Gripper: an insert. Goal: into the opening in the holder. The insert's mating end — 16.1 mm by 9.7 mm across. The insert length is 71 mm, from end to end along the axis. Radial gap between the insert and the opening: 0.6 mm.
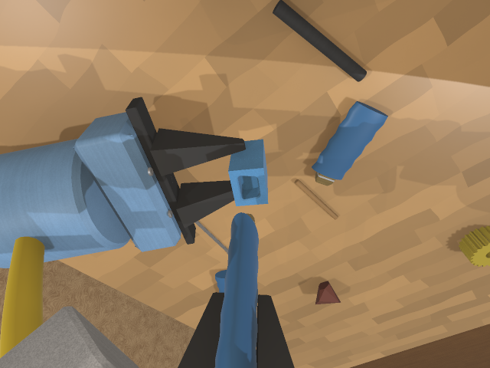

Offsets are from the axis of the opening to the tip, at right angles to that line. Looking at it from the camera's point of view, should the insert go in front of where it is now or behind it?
behind
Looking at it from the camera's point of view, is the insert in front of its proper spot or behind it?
front
